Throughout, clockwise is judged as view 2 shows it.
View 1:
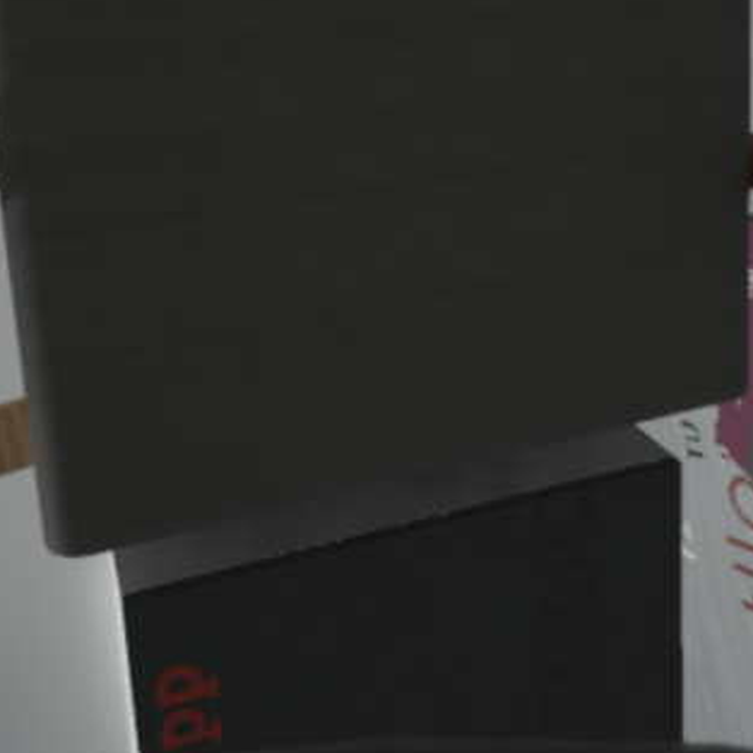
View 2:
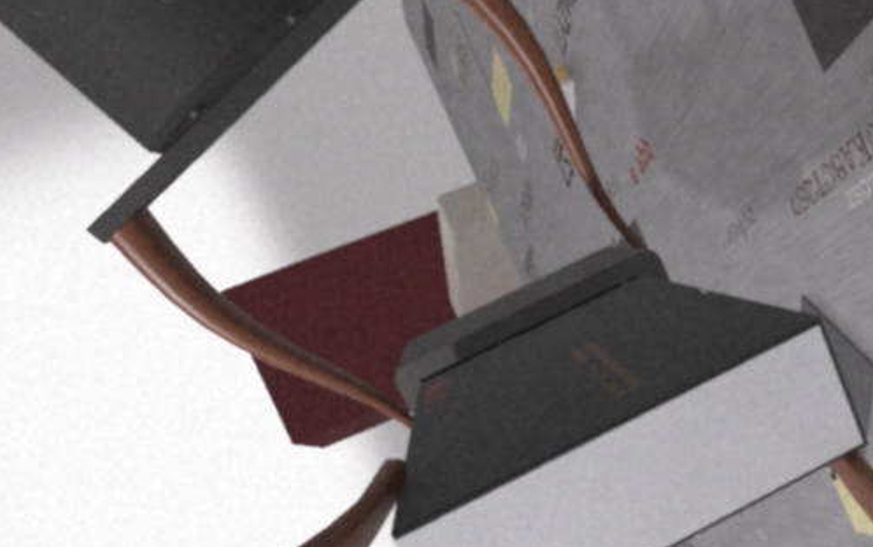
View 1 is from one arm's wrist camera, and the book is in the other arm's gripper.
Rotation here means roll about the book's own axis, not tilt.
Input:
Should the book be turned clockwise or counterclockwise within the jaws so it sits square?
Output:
clockwise
